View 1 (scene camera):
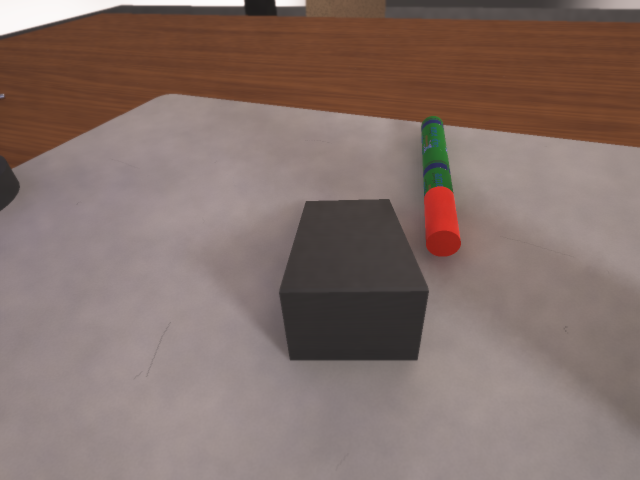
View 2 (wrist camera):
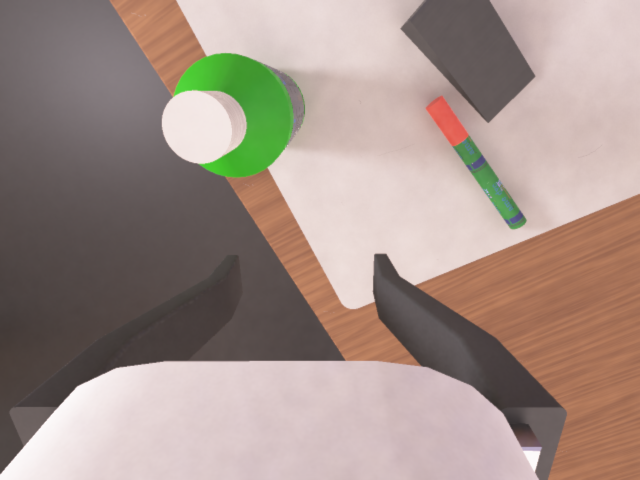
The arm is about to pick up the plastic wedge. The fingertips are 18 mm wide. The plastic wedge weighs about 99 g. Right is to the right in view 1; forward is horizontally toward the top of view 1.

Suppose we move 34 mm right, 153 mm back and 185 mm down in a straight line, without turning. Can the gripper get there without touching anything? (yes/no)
no
